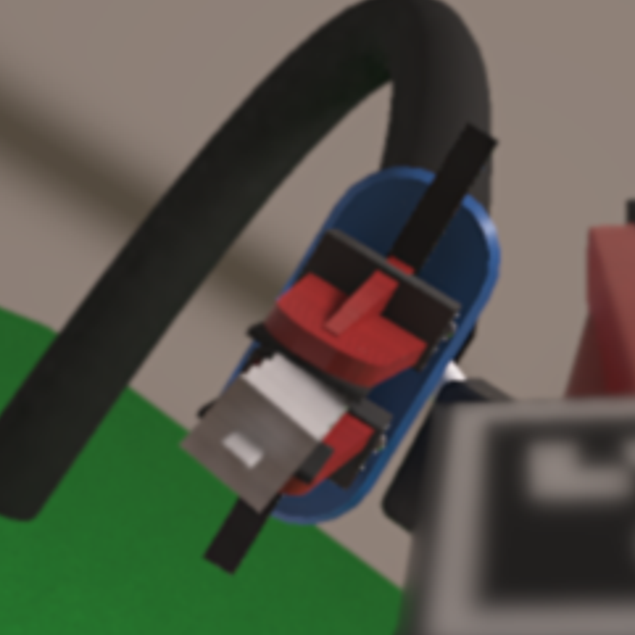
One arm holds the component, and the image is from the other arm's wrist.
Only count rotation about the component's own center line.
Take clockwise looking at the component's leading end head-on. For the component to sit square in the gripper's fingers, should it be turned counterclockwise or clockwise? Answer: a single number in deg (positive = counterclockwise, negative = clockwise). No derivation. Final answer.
9

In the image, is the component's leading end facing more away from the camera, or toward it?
Toward

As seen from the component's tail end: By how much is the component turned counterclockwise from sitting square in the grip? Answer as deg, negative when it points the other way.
9
